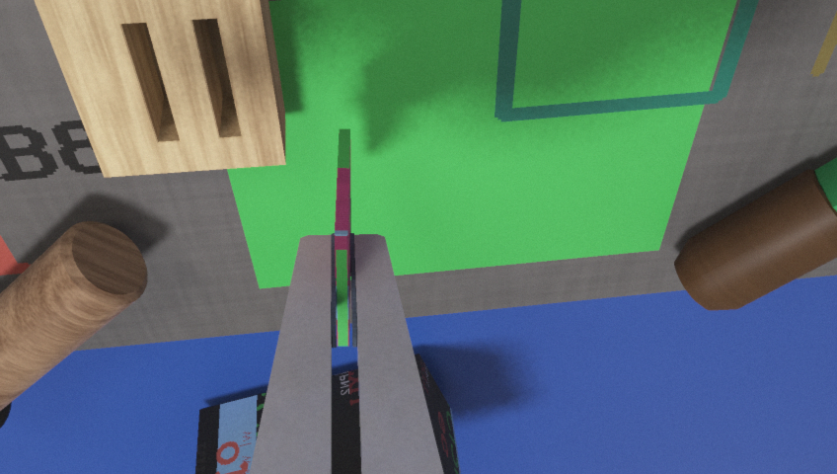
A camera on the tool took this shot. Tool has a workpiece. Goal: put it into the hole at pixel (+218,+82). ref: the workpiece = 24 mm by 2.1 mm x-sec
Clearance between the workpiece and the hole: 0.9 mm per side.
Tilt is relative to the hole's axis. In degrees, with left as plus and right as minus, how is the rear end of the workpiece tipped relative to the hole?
+4°

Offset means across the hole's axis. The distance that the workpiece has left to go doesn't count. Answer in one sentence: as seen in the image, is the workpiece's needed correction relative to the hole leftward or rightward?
Its needed correction is leftward.

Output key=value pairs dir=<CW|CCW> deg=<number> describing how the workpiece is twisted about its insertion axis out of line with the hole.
dir=CW deg=3

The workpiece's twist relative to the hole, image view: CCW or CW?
CW

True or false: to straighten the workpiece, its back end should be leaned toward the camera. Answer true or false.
false

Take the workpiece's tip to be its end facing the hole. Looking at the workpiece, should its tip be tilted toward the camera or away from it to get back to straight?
toward

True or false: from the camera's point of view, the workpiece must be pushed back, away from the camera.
False

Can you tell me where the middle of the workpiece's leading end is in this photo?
[345, 182]

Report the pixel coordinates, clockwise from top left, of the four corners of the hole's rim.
[192, 20], [216, 19], [241, 137], [219, 138]

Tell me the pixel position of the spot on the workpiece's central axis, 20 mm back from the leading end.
[343, 247]

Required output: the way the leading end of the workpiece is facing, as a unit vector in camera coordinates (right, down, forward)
[-0.05, -0.61, 0.79]

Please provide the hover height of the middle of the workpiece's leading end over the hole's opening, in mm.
4.7

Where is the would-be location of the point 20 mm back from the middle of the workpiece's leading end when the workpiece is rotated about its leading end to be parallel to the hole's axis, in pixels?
[351, 264]

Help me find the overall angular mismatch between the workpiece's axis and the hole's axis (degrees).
12
